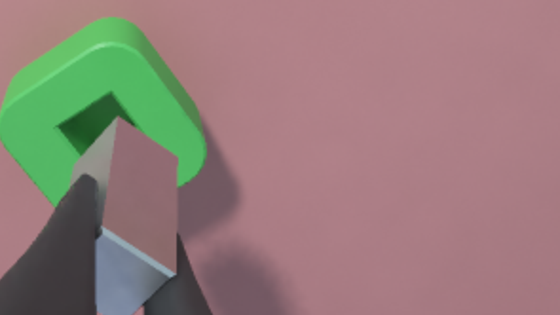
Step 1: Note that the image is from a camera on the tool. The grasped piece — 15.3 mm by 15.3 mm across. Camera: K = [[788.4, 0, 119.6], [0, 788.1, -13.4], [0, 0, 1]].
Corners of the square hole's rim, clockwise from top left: (57, 128), (110, 94), (148, 143), (95, 176)
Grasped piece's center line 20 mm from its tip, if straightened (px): (126, 213)
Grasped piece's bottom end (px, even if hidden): (125, 158)
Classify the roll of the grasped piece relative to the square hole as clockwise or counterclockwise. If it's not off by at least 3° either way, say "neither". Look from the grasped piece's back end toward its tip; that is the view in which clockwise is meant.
Counterclockwise
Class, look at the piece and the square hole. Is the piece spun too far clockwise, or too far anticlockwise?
anticlockwise
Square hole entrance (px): (102, 136)
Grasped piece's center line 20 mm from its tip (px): (118, 223)
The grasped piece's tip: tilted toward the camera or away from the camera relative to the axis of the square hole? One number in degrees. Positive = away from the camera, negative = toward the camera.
-6
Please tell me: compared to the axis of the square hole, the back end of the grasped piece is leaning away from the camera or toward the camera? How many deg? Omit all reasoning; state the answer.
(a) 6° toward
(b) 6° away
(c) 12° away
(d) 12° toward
b
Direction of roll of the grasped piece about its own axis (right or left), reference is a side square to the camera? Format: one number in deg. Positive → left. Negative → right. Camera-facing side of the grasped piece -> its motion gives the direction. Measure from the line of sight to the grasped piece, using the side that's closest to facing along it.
-31
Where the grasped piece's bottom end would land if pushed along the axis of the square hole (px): (125, 106)
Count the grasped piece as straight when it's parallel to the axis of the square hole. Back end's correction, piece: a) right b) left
a
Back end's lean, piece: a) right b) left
b
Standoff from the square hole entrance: 25 mm
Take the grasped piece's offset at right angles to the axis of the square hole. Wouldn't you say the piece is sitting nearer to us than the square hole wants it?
Yes
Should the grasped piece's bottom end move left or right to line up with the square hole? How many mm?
5 mm left
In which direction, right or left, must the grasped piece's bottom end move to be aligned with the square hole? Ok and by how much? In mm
5 mm left
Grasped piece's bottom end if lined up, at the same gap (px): (100, 192)
